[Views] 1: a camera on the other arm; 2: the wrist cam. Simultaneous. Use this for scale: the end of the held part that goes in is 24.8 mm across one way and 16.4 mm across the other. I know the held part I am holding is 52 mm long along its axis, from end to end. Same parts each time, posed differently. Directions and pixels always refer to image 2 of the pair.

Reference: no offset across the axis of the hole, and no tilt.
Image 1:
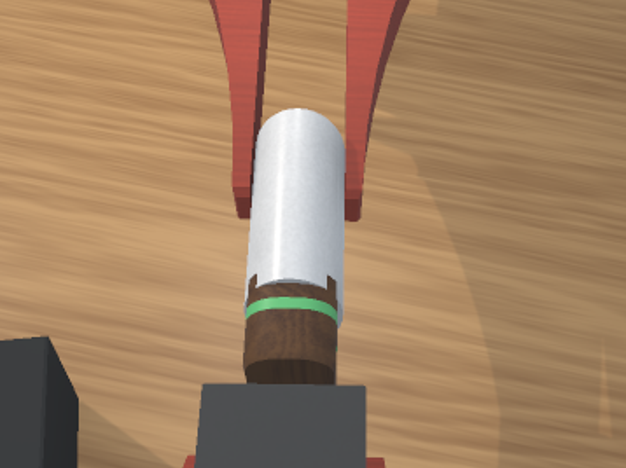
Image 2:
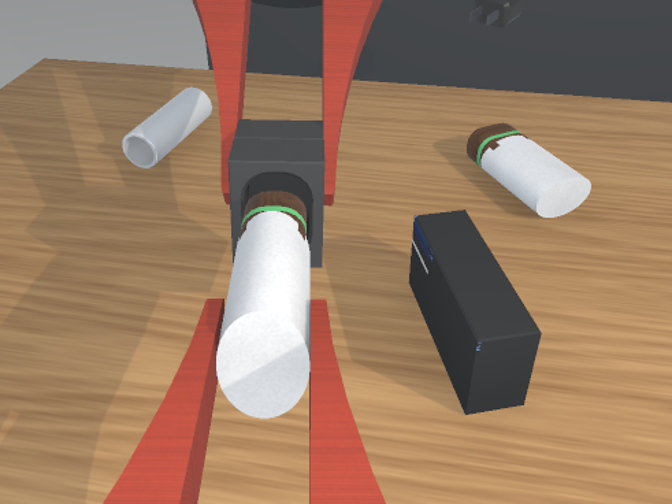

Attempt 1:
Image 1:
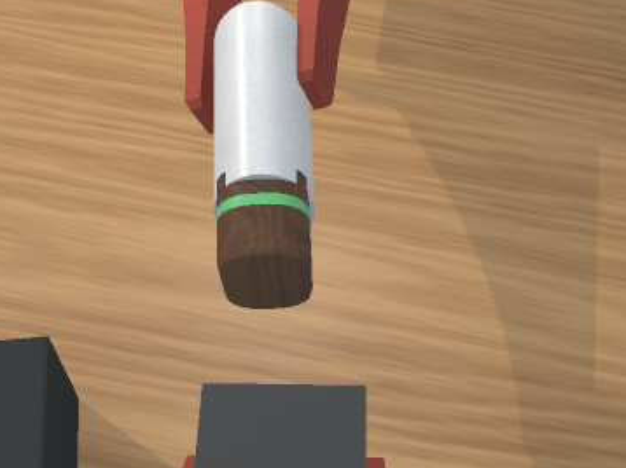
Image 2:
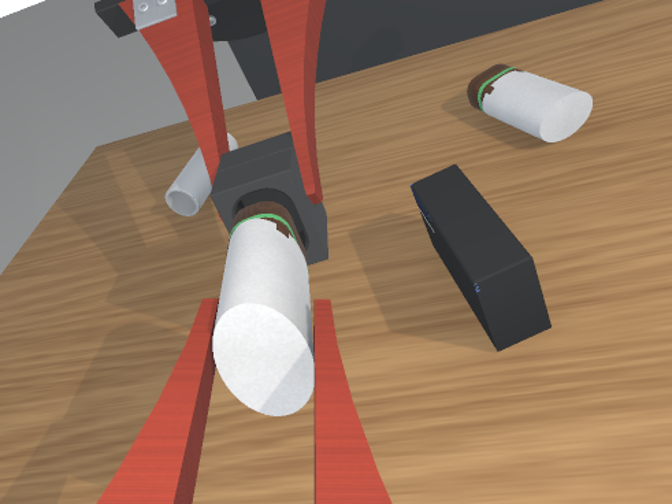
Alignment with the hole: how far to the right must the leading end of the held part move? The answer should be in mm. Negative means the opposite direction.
0

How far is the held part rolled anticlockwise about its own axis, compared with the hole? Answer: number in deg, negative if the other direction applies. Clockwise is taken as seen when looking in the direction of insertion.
0

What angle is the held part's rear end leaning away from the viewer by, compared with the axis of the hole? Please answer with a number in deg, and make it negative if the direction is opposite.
-6

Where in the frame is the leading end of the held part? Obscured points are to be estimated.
(270, 241)

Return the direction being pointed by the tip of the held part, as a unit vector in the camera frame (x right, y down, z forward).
[-0.07, -0.36, 0.93]

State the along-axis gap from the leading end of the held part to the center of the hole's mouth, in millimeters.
22 mm

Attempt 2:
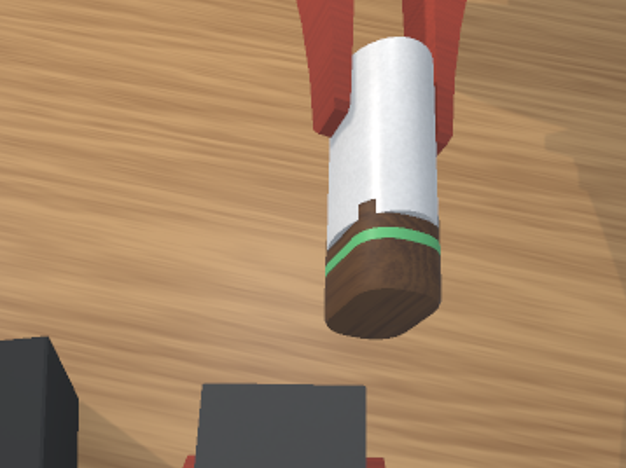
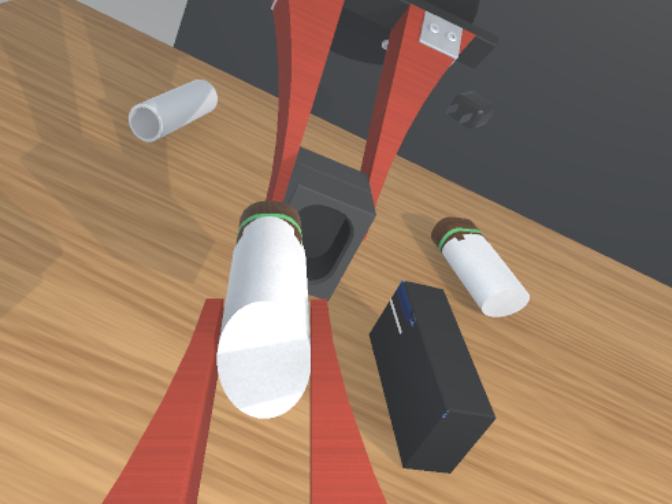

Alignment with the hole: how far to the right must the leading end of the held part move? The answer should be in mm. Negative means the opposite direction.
+12

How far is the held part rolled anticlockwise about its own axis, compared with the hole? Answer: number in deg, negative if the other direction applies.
+23

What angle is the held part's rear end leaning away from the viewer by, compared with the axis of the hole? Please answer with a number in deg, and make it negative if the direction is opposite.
-4

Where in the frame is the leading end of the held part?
(270, 240)

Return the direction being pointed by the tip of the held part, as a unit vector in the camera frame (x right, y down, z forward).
[-0.07, -0.37, 0.93]

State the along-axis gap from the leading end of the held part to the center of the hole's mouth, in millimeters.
18 mm

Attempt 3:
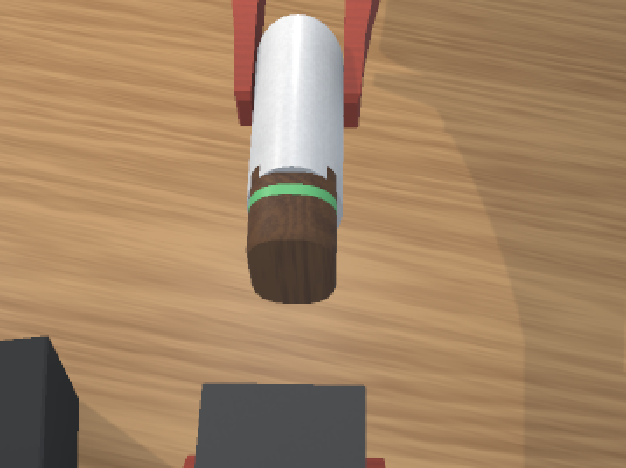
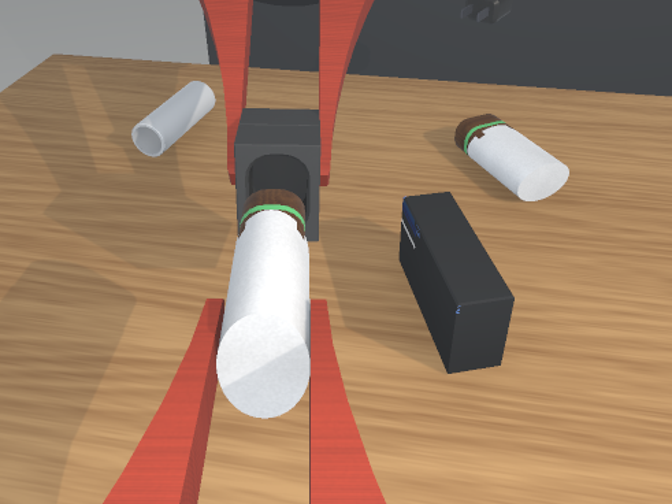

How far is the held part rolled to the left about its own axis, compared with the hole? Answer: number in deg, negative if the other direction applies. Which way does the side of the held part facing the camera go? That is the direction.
0

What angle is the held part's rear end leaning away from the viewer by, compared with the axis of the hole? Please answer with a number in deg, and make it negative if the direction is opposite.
+1

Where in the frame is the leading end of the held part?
(274, 227)

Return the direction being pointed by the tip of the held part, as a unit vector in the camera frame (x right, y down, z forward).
[-0.04, -0.47, 0.88]

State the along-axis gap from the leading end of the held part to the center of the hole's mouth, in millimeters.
27 mm

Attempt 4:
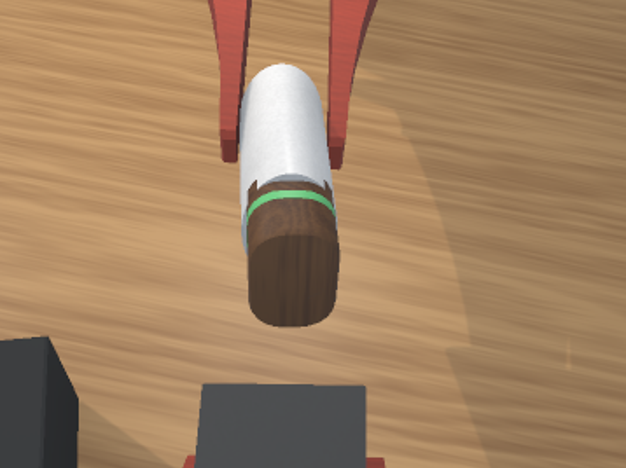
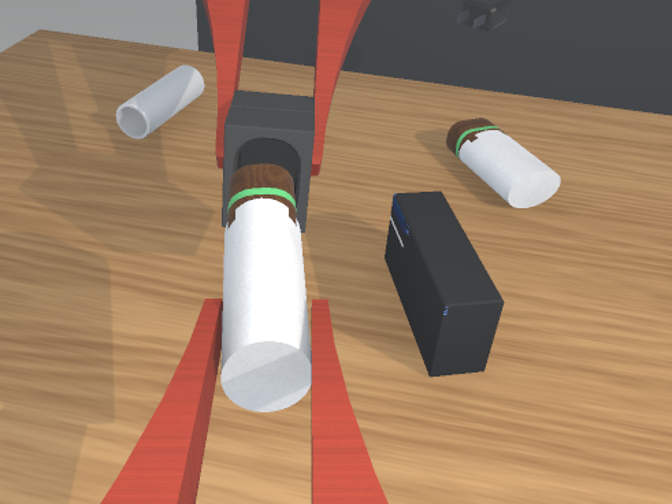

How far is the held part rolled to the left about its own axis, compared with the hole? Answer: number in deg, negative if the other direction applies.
+4

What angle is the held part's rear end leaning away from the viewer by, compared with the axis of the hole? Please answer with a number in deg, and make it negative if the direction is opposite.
+16

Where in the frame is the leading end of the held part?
(261, 197)

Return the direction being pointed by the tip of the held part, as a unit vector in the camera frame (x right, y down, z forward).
[-0.10, -0.69, 0.72]

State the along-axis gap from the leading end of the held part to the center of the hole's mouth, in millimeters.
23 mm

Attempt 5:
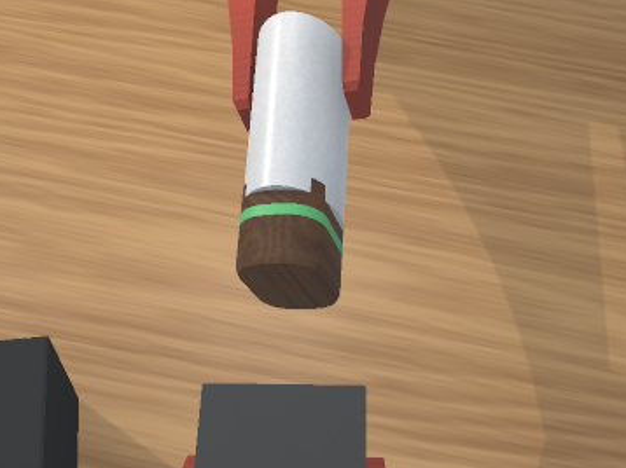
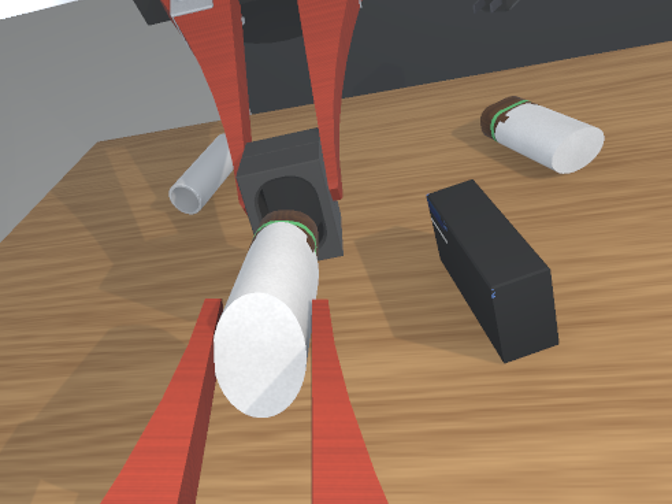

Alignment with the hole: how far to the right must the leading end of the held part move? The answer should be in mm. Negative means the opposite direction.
0

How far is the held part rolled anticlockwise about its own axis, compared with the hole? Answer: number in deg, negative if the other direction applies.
-14

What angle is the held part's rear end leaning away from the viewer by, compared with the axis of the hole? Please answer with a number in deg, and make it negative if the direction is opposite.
-6

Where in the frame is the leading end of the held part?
(288, 251)

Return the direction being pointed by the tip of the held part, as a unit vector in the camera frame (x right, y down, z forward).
[0.04, -0.29, 0.96]

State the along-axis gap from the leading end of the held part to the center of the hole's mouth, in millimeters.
25 mm
